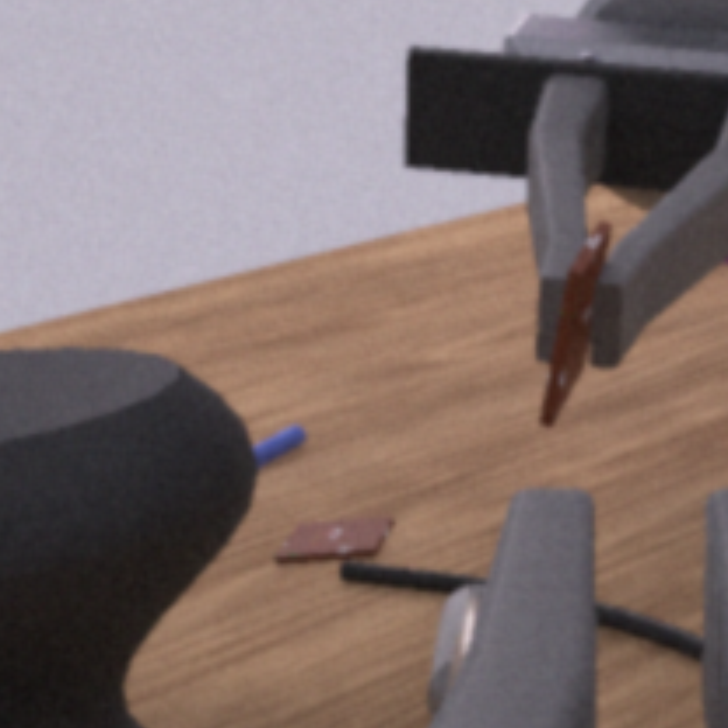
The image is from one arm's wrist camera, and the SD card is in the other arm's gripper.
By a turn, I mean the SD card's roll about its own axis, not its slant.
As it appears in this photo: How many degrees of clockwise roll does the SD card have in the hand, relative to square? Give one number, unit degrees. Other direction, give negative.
7.2
